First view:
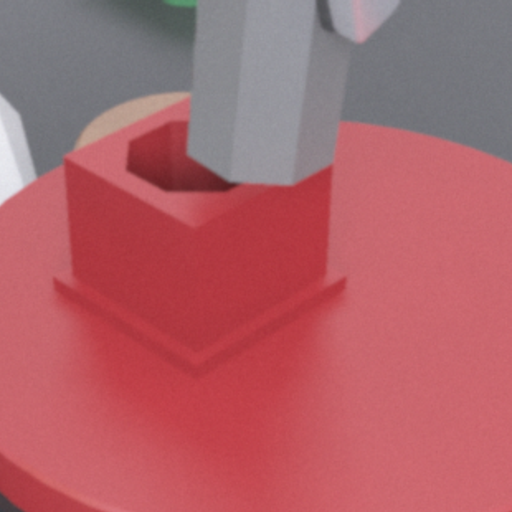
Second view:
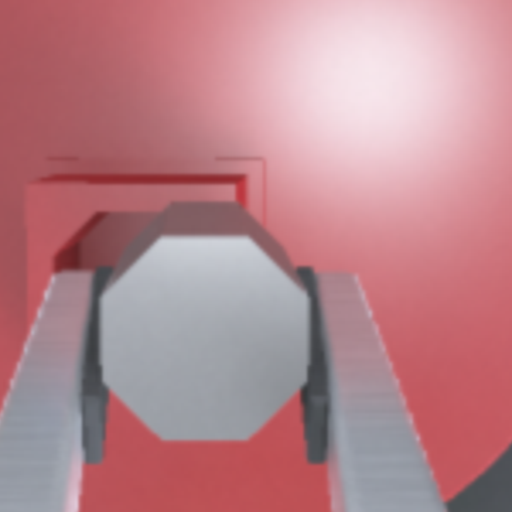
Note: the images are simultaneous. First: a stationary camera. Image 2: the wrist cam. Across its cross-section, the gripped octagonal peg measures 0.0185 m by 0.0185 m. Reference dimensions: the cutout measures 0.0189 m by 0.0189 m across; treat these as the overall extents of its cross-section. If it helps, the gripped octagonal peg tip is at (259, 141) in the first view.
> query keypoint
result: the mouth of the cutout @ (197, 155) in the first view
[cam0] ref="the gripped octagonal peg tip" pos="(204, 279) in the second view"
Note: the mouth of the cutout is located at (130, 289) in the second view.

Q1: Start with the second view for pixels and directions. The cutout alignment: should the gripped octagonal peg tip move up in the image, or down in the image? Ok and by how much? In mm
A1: 2 mm down
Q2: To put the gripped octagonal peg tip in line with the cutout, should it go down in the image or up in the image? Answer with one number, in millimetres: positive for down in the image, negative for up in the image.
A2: 2
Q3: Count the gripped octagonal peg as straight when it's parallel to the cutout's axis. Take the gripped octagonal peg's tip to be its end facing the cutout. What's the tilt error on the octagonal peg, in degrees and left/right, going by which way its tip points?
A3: 6° left
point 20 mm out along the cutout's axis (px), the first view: (196, 14)
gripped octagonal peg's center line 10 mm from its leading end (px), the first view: (267, 73)
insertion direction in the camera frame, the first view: [0.04, 0.77, 0.63]
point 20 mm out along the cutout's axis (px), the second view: (102, 313)
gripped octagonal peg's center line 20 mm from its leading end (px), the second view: (204, 302)
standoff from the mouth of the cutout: 5 mm
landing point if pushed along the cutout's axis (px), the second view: (209, 274)
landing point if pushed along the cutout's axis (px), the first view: (259, 175)
